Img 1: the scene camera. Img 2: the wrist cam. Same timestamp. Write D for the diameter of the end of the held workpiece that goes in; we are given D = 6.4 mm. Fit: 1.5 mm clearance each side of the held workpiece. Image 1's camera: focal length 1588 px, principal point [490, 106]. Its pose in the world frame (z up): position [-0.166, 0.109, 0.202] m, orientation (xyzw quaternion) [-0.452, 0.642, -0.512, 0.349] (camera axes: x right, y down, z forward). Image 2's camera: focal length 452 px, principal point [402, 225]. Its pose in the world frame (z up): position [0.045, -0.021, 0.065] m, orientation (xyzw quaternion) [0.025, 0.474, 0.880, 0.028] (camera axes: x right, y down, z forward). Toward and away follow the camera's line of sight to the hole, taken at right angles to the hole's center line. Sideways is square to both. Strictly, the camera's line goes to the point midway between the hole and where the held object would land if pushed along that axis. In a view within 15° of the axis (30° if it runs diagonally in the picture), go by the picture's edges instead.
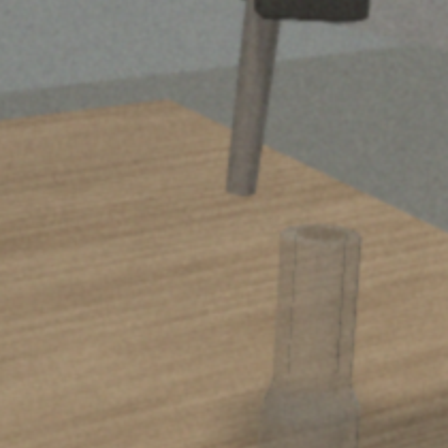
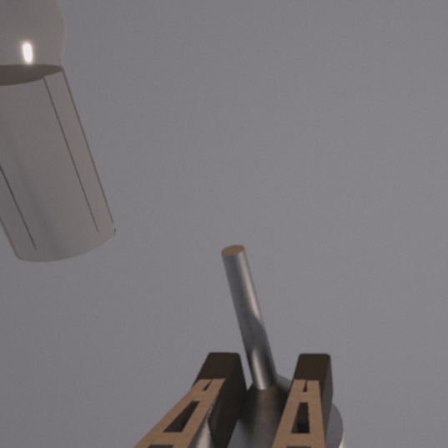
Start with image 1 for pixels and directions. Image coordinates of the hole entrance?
[321, 233]
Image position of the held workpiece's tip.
[240, 191]
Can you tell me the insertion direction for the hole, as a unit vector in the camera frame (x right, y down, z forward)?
[-0.08, 0.98, 0.18]
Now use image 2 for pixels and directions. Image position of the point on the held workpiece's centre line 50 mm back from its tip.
[273, 410]
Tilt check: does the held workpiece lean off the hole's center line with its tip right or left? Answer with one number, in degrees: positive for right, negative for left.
-2
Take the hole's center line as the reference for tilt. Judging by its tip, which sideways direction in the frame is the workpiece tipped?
Left
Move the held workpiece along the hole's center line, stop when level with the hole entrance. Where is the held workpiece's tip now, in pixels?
[222, 197]
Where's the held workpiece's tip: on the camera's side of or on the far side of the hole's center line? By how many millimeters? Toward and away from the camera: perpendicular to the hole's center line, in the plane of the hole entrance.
Far side, 5 mm
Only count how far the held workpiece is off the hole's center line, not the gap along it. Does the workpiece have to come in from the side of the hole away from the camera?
Yes
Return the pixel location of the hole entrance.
[68, 240]
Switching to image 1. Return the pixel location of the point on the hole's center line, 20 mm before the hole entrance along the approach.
[327, 128]
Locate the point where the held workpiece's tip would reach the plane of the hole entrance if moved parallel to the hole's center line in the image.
[236, 266]
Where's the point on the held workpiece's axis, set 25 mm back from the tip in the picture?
[258, 47]
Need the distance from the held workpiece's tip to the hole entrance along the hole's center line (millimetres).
13 mm
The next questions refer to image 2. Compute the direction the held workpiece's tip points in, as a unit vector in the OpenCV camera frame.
[-0.06, -0.90, -0.43]
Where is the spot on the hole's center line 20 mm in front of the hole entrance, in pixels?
[102, 327]
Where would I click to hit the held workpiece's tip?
[232, 250]
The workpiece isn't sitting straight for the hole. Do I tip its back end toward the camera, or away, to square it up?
Away
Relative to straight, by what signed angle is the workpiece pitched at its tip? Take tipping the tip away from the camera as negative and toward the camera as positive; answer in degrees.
-5°
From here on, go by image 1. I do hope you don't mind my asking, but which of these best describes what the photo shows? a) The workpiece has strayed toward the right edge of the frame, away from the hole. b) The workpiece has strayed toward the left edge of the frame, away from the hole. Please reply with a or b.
b
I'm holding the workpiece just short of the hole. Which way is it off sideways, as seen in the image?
Left.
